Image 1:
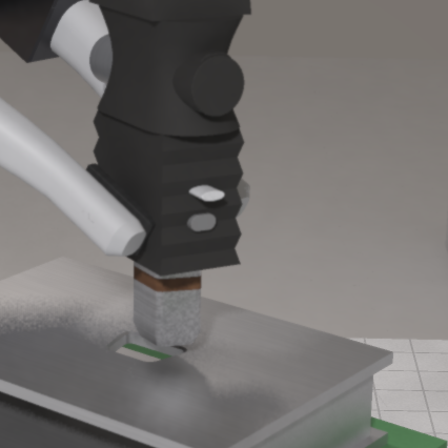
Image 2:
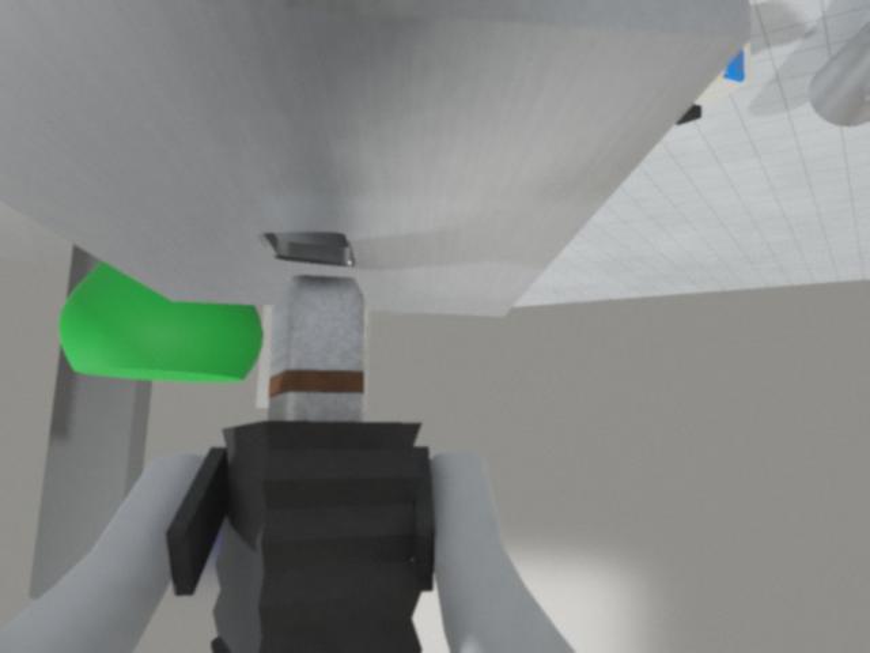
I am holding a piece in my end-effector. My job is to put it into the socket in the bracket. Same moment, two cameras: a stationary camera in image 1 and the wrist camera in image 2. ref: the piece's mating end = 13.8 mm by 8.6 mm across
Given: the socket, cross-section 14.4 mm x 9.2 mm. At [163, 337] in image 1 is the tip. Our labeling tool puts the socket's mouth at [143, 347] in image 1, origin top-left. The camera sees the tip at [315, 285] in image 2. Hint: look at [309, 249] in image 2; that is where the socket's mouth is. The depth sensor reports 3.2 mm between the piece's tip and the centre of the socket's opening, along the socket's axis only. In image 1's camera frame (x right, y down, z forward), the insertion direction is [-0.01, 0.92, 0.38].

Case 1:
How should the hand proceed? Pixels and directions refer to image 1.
Swing the piece's tail end 3 deg closer to the camera, pivoting on its tip. Roll it 23 deg counterclockwise, as seen from its tail end. Move the piece 4.0 mm left and 2.7 mm farther from the camera. Then guide it straight in.
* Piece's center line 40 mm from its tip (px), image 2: [306, 632]
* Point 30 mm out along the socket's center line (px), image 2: [290, 515]
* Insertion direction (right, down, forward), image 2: [0.04, -0.99, 0.16]
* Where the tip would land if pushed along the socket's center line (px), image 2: [317, 260]
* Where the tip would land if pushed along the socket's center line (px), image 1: [163, 352]
